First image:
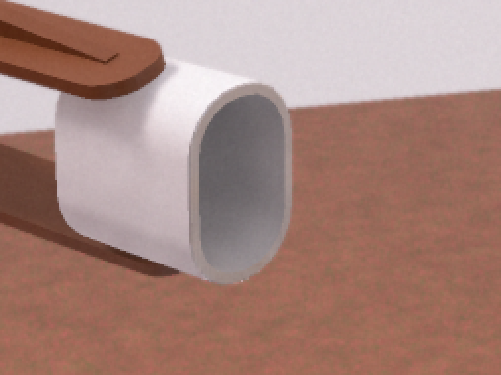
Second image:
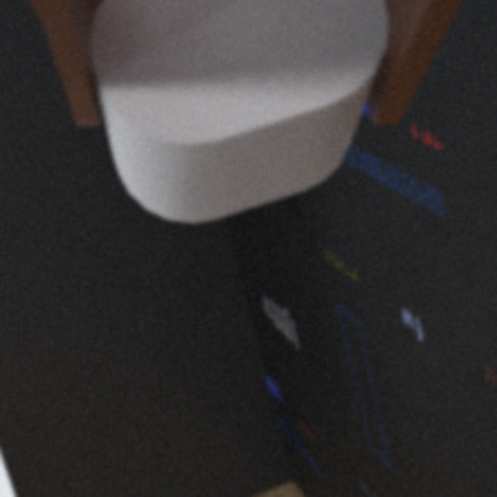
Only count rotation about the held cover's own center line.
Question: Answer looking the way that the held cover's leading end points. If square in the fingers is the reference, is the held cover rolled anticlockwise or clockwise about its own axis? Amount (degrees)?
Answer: 19° anticlockwise
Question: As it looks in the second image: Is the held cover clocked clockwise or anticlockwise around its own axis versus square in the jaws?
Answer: Anticlockwise
